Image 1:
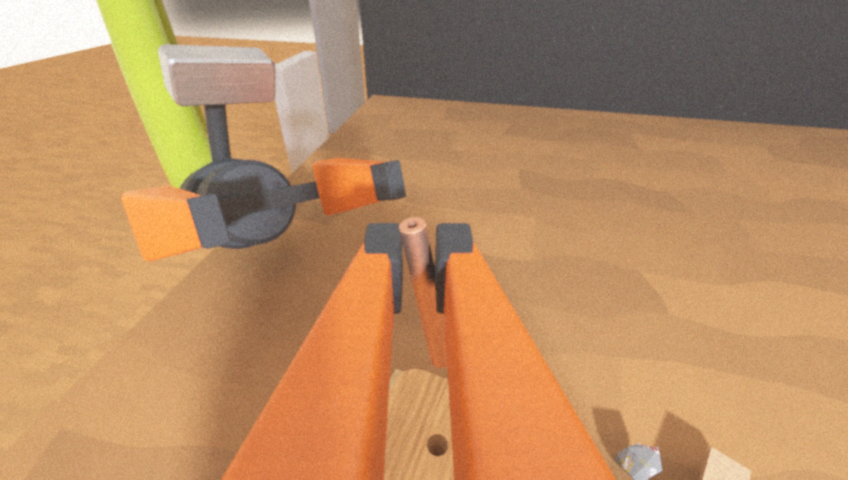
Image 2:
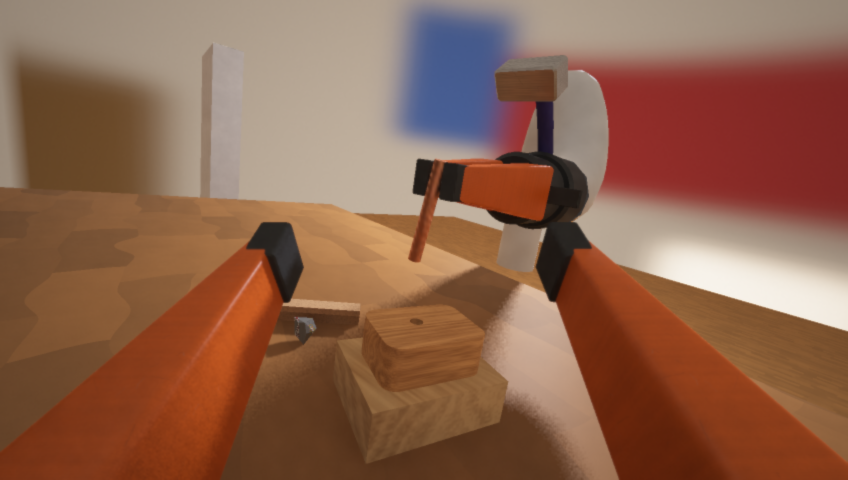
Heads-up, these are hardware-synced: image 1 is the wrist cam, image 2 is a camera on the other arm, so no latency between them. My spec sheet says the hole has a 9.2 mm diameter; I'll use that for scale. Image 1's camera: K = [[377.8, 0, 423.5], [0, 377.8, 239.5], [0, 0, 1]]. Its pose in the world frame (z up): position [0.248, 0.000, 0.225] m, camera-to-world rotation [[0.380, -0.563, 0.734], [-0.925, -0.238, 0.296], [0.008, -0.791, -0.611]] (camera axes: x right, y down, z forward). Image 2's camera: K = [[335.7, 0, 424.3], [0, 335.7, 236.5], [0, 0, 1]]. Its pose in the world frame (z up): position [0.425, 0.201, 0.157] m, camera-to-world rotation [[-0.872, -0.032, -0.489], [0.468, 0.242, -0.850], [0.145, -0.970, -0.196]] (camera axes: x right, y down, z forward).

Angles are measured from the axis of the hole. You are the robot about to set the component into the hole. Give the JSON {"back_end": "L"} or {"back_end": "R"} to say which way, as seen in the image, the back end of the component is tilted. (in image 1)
{"back_end": "L"}
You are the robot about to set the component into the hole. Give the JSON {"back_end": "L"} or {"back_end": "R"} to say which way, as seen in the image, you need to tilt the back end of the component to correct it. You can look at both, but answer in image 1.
{"back_end": "R"}
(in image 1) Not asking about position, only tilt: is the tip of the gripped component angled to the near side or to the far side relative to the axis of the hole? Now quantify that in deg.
0 degrees
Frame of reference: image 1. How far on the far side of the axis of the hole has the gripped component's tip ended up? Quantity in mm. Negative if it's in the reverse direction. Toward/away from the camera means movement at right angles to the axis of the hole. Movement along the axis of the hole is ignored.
11.4
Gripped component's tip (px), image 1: (441, 359)
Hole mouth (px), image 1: (437, 444)
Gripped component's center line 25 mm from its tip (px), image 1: (431, 313)
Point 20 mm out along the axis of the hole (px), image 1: (438, 421)
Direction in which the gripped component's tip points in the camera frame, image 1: [0.16, 0.79, 0.59]
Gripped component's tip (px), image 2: (414, 259)
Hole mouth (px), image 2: (416, 321)
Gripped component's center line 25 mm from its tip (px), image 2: (424, 221)
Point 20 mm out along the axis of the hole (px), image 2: (420, 293)
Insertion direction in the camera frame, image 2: [-0.15, 0.97, 0.20]
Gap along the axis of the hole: 44.3 mm
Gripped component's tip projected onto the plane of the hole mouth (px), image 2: (404, 326)
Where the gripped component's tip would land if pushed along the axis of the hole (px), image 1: (437, 418)
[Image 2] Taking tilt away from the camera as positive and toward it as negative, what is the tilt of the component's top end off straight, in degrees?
-7°
